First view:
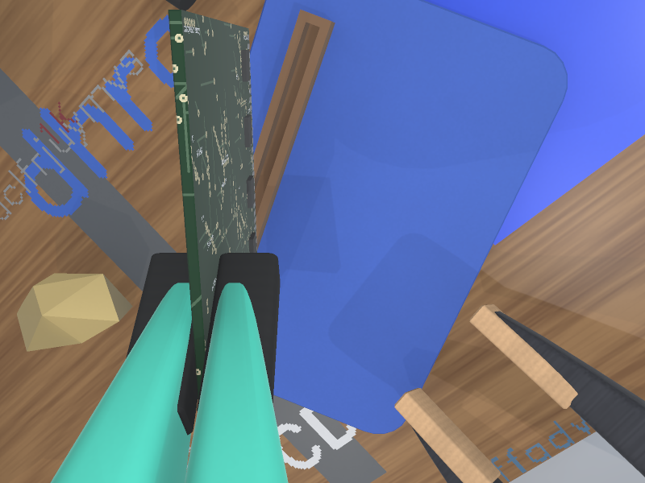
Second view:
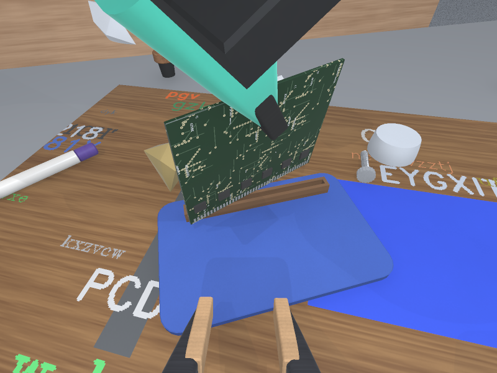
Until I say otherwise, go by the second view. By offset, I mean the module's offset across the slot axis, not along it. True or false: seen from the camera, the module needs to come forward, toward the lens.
False

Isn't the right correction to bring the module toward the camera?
No

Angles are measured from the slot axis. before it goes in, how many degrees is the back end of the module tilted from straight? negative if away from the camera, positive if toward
+7.3°

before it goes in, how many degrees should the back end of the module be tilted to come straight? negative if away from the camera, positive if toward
-7.3°

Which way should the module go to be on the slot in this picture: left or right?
right

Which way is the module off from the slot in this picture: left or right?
left

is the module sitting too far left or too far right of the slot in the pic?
too far left

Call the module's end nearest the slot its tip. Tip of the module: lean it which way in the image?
Right

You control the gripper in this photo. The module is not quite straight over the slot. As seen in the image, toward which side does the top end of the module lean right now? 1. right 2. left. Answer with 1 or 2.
1

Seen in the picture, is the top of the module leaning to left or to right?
right

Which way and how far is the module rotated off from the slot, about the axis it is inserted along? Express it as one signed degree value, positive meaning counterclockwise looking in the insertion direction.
+19.8°

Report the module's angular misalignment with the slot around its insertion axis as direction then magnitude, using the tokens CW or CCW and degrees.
CCW 19.8
